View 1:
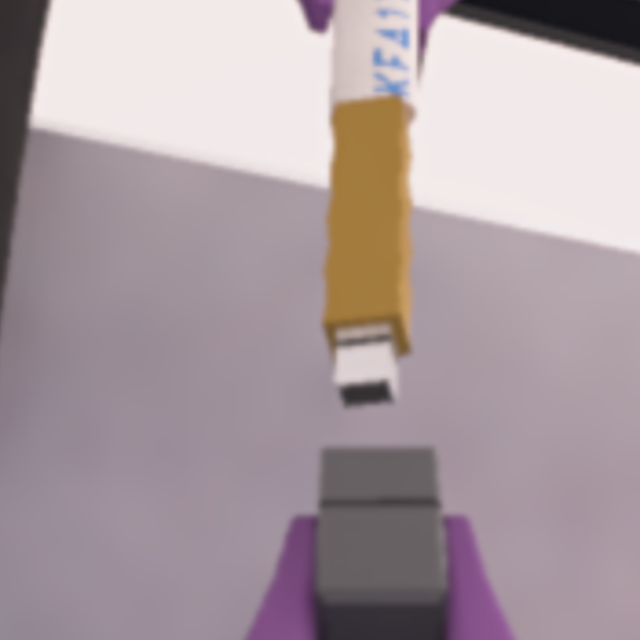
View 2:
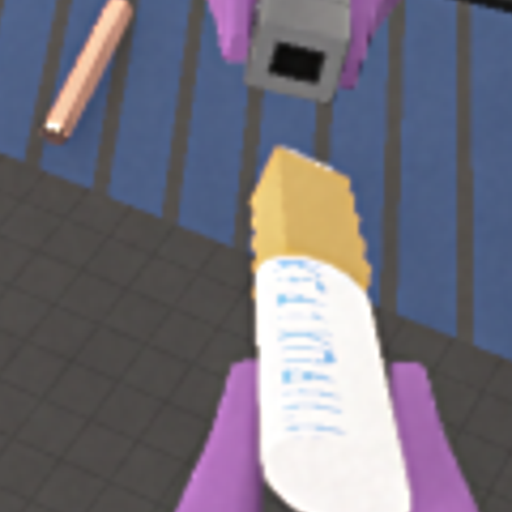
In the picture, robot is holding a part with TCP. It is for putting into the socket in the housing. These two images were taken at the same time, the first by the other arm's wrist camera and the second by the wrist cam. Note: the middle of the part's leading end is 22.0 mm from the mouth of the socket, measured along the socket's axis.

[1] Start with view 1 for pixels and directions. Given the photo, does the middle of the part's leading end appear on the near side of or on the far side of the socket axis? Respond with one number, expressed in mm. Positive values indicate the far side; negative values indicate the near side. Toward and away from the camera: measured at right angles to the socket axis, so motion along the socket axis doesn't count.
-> +3.0
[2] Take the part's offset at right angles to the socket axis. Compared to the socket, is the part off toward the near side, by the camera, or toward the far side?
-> Toward the far side, 3.0 mm.
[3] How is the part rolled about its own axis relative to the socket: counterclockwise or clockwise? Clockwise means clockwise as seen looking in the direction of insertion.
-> Clockwise
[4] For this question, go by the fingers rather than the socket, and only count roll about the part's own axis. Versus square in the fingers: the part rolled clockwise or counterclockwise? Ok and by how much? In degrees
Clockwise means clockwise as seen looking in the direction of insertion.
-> 25° clockwise
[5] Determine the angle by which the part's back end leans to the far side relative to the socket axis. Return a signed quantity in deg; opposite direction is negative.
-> -17
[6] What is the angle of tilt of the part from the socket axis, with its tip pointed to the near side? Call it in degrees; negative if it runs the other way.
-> -17
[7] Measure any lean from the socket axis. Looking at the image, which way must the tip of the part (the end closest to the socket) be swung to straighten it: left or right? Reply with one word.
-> right
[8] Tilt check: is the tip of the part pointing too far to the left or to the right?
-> left
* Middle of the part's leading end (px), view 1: [366, 393]
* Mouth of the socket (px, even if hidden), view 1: [378, 484]
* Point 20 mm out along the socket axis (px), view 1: [376, 381]
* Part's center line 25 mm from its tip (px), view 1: [369, 239]
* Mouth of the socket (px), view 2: [297, 63]
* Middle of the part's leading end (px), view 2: [298, 172]
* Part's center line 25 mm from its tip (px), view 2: [305, 230]
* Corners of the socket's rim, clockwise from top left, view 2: [276, 40], [327, 52], [317, 85], [267, 73]
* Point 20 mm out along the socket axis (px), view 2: [294, 141]
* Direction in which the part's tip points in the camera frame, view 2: [-0.03, -0.37, 0.93]
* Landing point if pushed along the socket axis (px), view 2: [300, 84]
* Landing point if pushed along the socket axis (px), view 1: [367, 507]
